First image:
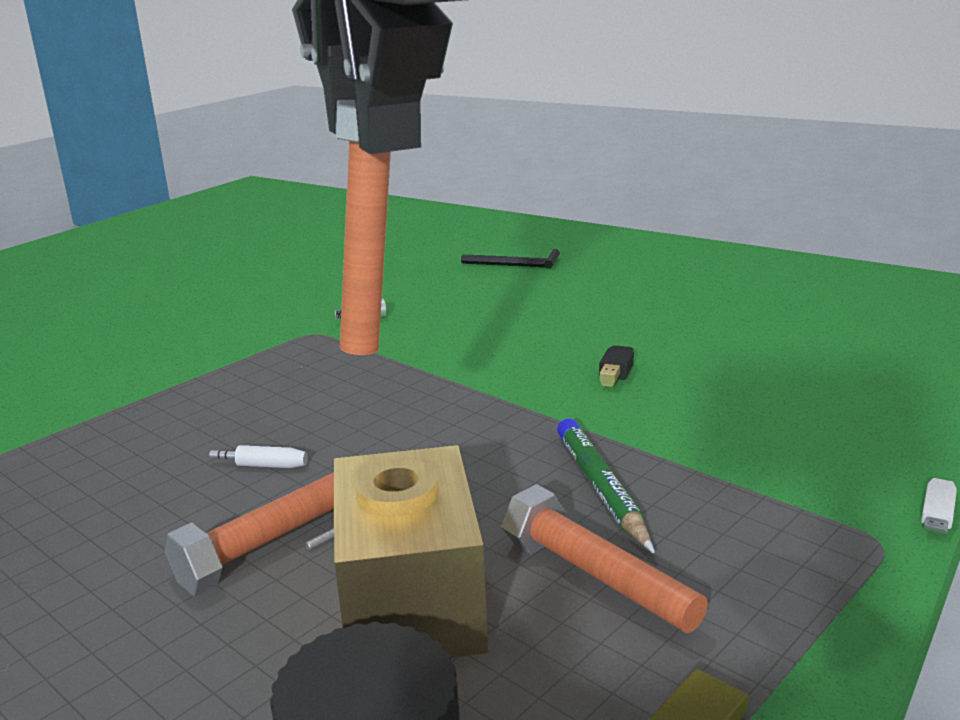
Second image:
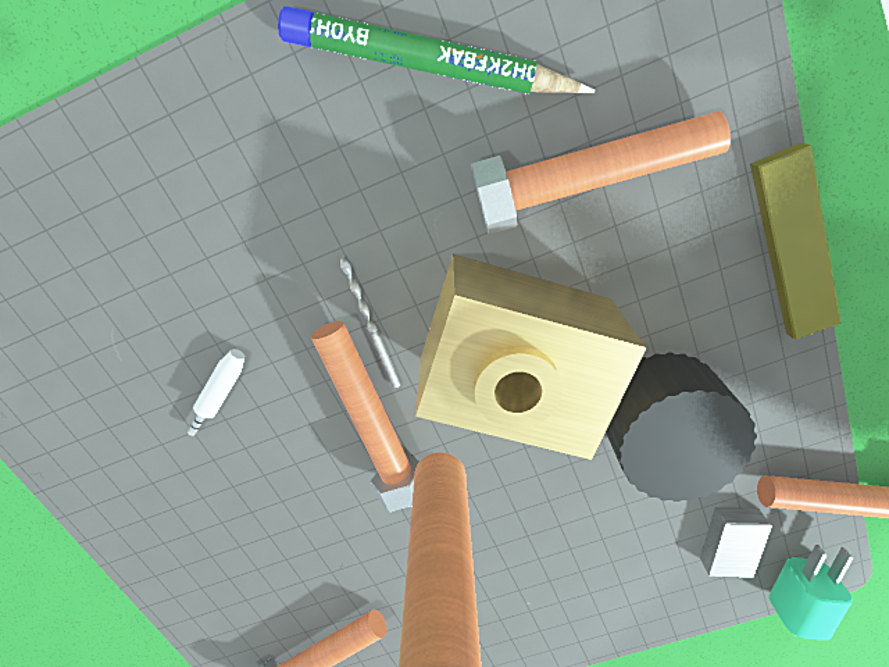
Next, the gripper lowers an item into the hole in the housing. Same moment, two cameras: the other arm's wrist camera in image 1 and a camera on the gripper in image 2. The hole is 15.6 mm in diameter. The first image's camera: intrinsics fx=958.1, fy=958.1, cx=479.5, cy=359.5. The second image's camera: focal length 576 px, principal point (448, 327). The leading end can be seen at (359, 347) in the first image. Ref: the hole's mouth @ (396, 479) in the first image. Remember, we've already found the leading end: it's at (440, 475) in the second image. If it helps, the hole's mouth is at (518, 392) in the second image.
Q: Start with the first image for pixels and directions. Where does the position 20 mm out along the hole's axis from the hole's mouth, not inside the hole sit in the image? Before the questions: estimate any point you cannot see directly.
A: (391, 428)

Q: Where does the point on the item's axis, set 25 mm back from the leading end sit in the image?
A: (362, 279)

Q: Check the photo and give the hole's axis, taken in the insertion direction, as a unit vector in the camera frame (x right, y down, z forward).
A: [0.04, 0.91, 0.41]

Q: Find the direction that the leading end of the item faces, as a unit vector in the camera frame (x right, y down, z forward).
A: [-0.10, 0.93, 0.36]

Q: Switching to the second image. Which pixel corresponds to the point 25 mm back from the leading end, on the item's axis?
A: (440, 534)

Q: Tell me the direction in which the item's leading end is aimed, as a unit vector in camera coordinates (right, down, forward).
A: [-0.01, -0.28, 0.96]

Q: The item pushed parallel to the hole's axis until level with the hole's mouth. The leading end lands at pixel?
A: (440, 395)

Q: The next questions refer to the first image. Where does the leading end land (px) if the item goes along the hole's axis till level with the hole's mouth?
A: (369, 448)

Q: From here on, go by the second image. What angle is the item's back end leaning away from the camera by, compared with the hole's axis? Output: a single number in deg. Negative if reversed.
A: -8

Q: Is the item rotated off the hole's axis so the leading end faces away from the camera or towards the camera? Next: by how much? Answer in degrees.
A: 8° away

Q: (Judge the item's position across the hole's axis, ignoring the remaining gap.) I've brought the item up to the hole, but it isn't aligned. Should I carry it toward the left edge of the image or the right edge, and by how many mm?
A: The right edge, 25.2 mm

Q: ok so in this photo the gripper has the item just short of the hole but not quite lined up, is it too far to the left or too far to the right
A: too far to the left

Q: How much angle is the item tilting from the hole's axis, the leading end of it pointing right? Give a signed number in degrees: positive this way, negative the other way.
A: -1

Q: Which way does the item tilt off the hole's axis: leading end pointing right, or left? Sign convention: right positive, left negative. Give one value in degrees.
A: -1
